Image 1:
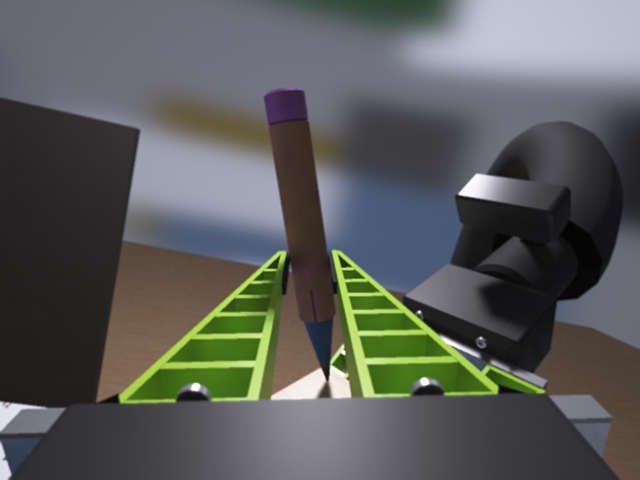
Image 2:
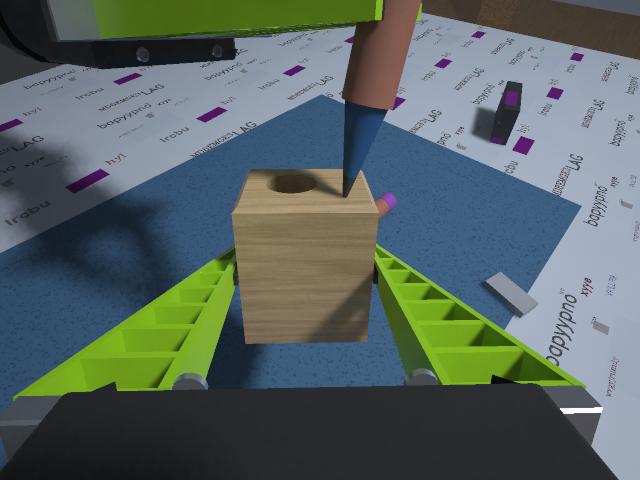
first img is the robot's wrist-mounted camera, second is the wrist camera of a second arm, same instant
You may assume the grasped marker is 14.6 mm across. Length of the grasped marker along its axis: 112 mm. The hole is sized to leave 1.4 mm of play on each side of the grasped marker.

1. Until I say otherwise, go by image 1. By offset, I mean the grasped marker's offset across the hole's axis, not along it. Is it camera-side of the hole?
No.
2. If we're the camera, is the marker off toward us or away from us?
away from us
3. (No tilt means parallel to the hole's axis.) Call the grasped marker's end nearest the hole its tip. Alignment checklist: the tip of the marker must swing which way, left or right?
left
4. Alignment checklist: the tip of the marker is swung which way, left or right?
right
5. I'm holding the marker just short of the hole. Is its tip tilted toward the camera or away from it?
Toward the camera.
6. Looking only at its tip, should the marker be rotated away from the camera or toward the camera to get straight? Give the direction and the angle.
Away from the camera, 6°
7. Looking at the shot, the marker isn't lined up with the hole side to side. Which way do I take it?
Right
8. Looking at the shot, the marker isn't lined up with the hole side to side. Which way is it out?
Left
